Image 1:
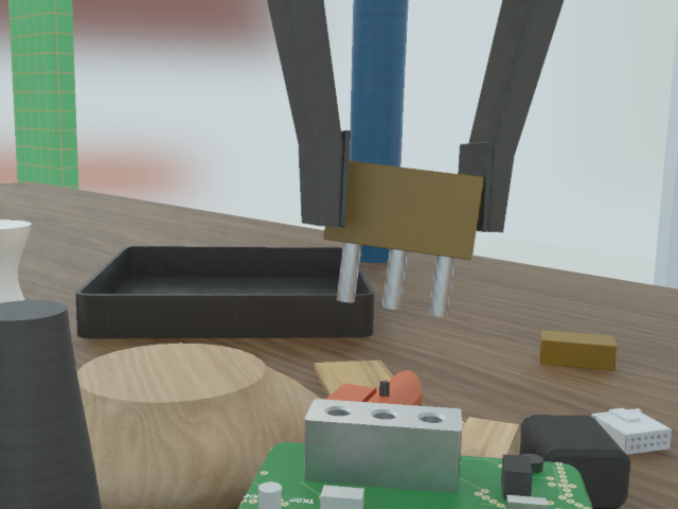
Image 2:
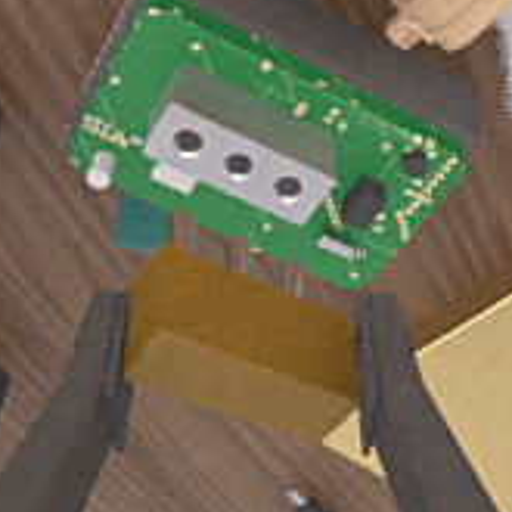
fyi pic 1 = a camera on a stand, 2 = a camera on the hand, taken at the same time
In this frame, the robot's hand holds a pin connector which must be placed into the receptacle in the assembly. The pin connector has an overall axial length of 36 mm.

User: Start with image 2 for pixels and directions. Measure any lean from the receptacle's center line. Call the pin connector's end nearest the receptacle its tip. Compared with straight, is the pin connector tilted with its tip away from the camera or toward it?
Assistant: It's tilted with its tip away from the camera.

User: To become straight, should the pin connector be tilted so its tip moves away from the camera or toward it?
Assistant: It should be tilted so its tip moves toward the camera.

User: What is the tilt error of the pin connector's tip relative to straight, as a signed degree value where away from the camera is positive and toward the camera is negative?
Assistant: +3°

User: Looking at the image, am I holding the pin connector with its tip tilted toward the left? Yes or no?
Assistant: Yes

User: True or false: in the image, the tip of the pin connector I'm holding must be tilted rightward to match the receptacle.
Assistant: True

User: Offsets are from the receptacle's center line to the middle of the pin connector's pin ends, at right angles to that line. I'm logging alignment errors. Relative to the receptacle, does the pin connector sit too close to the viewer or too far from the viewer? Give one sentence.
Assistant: It sits too close to the viewer.

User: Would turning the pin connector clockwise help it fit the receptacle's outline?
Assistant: No.

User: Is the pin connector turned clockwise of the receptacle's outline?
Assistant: Yes.

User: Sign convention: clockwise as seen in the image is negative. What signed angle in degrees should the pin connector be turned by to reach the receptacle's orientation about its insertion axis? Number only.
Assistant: 4

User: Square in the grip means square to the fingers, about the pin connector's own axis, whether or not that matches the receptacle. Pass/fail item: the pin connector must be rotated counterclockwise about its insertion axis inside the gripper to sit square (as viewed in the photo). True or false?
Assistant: True

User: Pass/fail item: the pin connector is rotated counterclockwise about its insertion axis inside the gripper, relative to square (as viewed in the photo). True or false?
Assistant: False

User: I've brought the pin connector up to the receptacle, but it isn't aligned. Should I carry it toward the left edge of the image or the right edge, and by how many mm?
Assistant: The left edge, 2 mm

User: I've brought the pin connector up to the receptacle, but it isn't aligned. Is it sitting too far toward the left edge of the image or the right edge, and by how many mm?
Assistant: The right edge, 2 mm
